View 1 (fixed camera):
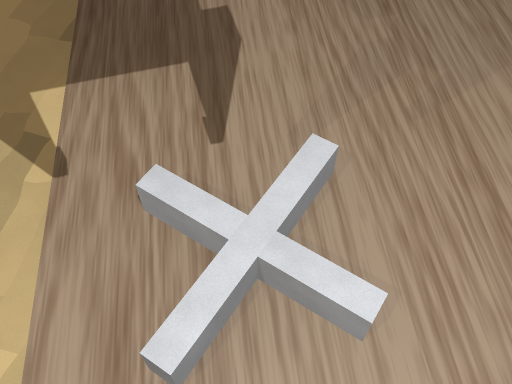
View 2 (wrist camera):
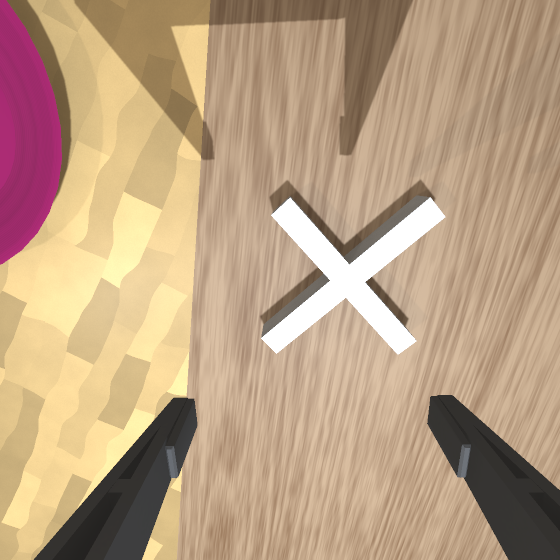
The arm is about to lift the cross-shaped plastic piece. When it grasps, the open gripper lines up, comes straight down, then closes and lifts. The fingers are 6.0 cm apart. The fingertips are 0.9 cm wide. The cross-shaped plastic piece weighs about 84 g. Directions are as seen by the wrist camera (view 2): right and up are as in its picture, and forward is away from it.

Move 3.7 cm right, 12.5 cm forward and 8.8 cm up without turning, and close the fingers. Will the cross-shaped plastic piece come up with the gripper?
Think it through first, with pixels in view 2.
Open fingertips: (303, 196) and (398, 193)
Their height above the table: 1.2 cm
Way in: a finger hits the cross-shaped plastic piece at (296, 204).
Answer: No

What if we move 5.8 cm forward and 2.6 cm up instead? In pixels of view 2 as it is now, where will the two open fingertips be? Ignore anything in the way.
(229, 299) and (368, 296)

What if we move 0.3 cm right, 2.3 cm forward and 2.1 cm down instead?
(223, 447) and (406, 446)
